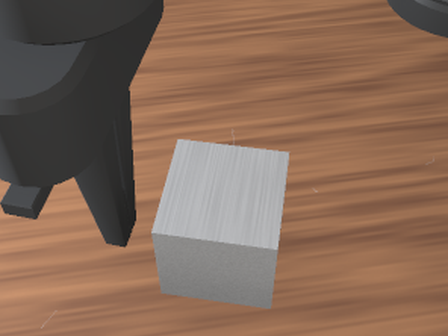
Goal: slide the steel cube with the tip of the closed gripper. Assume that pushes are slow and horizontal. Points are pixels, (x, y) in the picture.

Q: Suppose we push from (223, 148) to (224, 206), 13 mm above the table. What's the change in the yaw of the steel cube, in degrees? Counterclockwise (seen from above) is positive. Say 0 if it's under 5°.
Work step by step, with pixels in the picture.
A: In the picture, it goes mostly down.
The center of mass is at (224, 223). Projected to the push's height, it's at (224, 237).
The push's line passes through the center of mass.
Pushing down, through the center of mass, slides it with almost no turn.
Answer: 0
